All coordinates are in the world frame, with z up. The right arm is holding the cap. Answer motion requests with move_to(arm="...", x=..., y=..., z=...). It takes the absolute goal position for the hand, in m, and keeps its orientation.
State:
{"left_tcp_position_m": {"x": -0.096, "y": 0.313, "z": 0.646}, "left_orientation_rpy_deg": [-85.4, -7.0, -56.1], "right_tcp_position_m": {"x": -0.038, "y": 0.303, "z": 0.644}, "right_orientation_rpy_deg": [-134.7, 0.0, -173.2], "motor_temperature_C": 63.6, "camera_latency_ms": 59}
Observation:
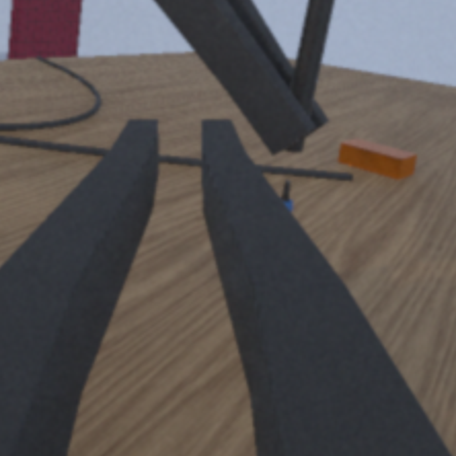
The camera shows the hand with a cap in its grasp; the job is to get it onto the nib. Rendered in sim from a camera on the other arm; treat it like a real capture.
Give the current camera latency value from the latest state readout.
59 ms
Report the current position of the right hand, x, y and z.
{"x": -0.038, "y": 0.303, "z": 0.644}
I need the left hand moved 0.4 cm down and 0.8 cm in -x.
move_to(arm="left", x=-0.104, y=0.313, z=0.642)
